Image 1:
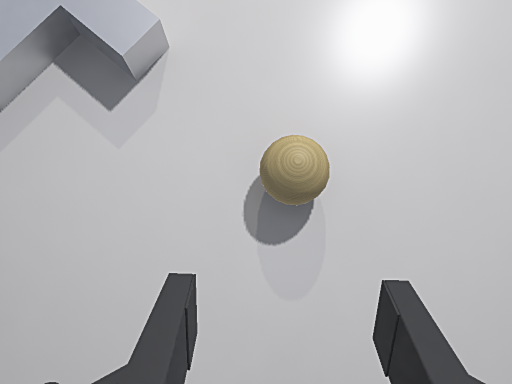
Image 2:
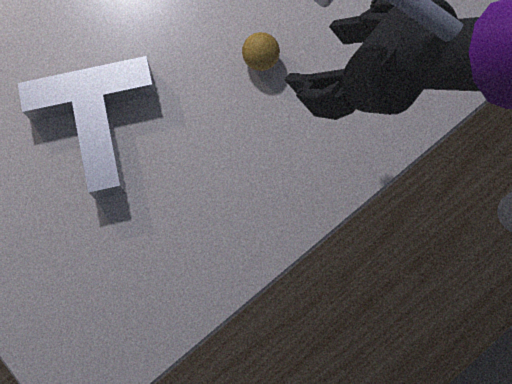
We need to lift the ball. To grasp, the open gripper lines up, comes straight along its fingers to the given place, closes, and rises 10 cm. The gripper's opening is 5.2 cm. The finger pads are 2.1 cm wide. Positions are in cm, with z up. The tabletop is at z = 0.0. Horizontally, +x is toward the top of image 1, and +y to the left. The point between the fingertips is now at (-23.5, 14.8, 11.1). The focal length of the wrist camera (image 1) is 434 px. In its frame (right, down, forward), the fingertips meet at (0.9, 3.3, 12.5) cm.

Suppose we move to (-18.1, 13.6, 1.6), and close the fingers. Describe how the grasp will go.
It's held firmly, and lifts cleanly.

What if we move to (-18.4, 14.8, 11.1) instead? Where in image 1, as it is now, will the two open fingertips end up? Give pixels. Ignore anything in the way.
(201, 137) and (367, 142)

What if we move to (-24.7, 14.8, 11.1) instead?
(195, 347) and (379, 353)
